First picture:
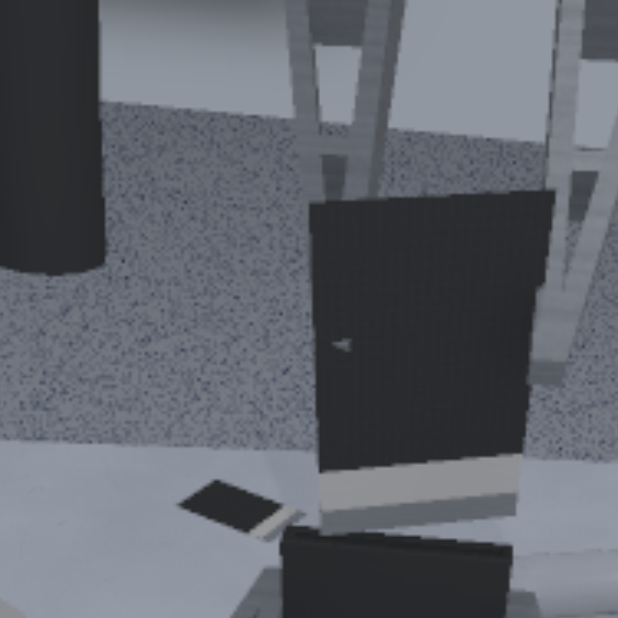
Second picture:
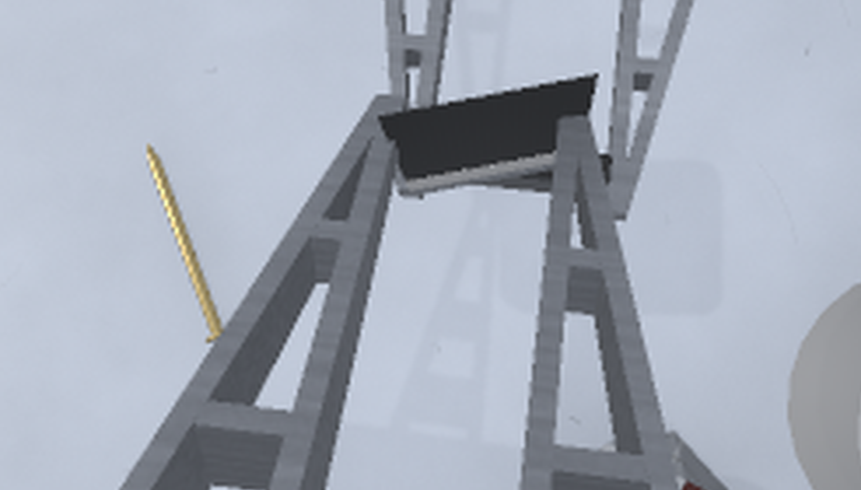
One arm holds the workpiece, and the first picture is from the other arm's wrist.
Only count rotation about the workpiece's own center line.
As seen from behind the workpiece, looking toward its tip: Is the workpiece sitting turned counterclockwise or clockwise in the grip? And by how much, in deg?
17.6° counterclockwise

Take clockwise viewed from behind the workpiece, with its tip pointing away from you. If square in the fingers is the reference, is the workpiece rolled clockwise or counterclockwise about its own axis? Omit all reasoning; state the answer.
counterclockwise

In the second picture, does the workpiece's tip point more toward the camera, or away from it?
away

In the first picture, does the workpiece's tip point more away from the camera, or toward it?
away
